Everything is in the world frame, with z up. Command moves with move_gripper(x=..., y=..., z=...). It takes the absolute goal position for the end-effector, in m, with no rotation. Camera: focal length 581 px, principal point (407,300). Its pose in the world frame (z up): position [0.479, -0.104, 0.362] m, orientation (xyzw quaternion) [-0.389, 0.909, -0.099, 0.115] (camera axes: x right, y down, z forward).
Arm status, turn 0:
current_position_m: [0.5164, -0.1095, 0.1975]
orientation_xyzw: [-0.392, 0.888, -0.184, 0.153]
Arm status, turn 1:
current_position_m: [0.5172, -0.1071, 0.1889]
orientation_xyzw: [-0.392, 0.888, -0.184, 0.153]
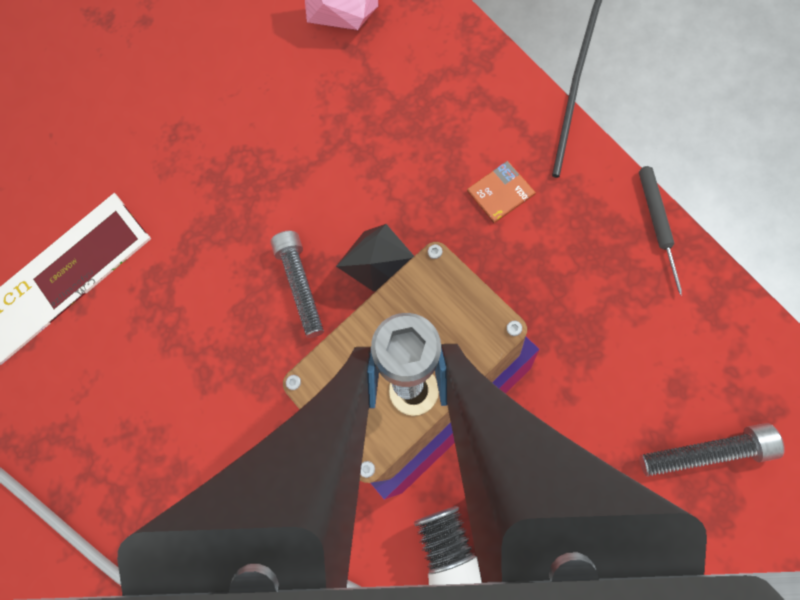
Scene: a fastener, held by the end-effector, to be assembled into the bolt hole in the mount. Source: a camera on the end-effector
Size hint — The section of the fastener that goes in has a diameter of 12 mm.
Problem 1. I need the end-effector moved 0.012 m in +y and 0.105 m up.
move_gripper(x=0.5172, y=-0.0951, z=0.2939)
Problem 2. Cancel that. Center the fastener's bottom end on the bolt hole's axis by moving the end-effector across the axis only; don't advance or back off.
move_gripper(x=0.5174, y=-0.1071, z=0.1889)
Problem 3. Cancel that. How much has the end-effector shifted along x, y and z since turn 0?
[0.0008, 0.0024, -0.0086]
